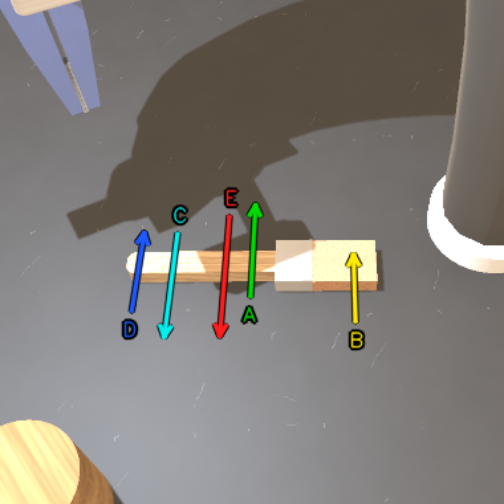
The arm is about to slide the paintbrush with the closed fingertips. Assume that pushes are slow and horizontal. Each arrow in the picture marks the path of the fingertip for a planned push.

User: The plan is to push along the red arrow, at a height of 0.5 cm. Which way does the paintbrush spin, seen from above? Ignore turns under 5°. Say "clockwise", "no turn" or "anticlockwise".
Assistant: anticlockwise
